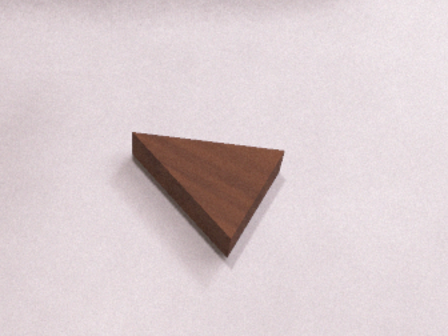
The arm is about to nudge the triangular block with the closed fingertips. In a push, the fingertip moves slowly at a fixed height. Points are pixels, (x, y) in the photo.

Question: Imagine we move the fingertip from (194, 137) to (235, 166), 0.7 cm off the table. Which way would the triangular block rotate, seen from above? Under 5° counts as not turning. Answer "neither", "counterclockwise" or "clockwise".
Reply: clockwise
